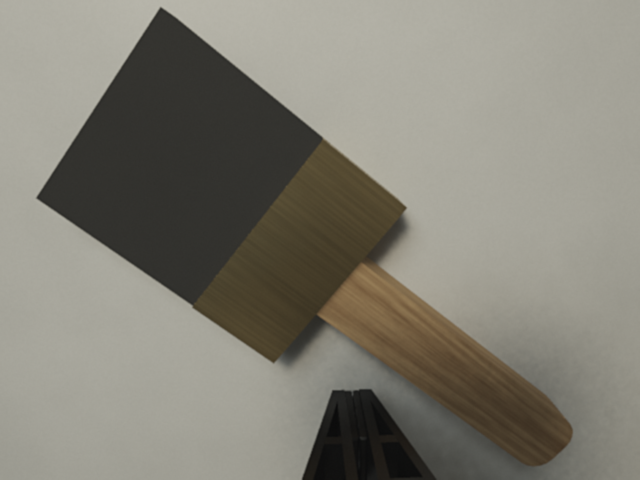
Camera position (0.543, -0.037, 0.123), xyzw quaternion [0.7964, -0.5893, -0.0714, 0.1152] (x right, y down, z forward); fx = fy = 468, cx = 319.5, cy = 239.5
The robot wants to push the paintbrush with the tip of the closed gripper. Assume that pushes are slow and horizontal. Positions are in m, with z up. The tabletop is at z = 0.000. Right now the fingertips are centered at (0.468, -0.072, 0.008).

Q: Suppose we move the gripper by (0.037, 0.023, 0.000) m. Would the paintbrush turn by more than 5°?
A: No

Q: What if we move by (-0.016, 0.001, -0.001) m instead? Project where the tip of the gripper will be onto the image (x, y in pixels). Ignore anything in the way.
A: (331, 453)
